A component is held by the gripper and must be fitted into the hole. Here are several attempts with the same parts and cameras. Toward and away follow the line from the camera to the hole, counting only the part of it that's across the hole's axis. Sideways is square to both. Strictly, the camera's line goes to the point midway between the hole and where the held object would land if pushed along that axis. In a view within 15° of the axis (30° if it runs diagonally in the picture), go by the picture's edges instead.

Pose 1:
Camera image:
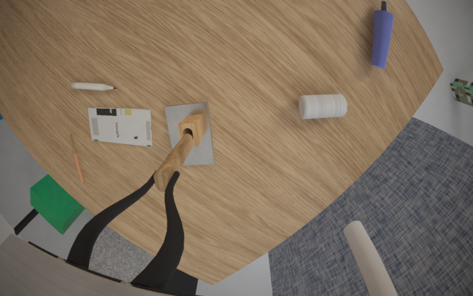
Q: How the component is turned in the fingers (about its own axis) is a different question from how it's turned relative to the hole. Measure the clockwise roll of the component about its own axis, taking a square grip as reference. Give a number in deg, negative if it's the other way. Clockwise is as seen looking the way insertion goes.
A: 0
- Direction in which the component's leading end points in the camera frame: [0.02, -0.38, 0.92]

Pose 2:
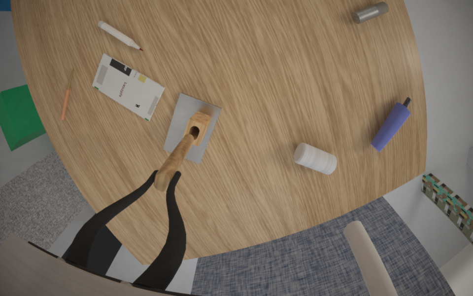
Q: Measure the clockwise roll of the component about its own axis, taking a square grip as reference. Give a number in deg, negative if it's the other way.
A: 22
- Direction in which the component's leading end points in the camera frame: [0.02, -0.38, 0.92]

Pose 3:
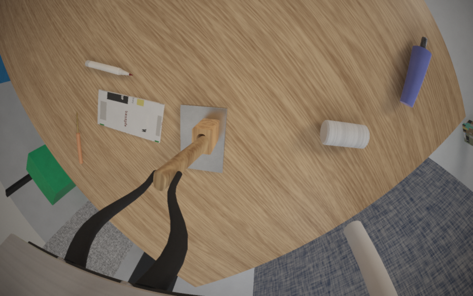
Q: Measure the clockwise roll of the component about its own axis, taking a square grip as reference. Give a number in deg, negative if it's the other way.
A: 17
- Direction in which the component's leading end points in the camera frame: [0.26, -0.35, 0.90]

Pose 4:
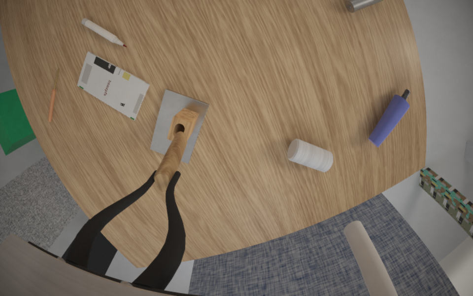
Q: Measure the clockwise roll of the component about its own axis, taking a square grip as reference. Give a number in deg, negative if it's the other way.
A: -8
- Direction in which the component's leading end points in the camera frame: [-0.07, -0.42, 0.90]

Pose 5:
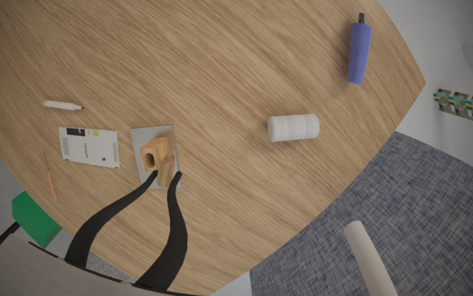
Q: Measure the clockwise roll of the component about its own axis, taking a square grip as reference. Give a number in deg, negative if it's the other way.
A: 12
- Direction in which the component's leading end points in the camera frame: [-0.28, -0.08, 0.96]

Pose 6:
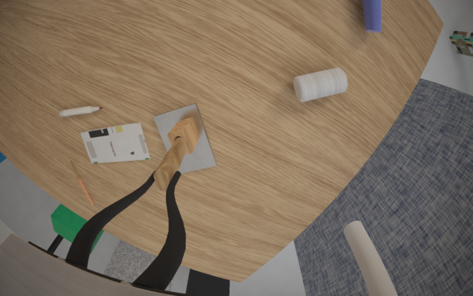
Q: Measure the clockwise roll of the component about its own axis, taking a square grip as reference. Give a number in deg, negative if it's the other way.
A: -10
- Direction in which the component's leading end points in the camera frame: [-0.08, -0.33, 0.94]

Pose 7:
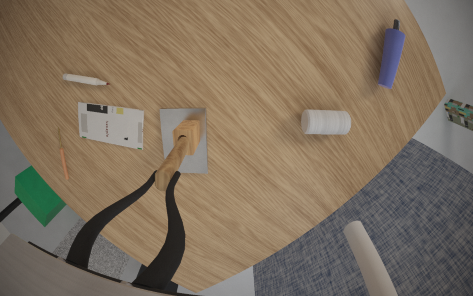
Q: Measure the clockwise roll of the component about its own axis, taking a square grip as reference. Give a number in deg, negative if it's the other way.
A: 10
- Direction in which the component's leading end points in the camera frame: [-0.04, -0.34, 0.94]

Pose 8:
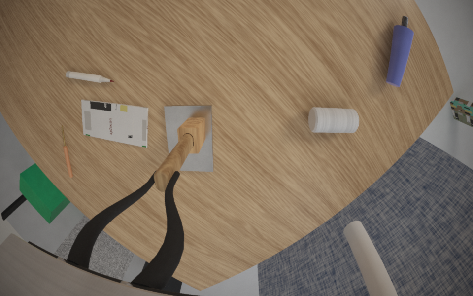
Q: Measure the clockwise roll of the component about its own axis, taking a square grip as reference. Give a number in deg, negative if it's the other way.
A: 0
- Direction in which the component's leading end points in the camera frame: [0.02, -0.38, 0.92]
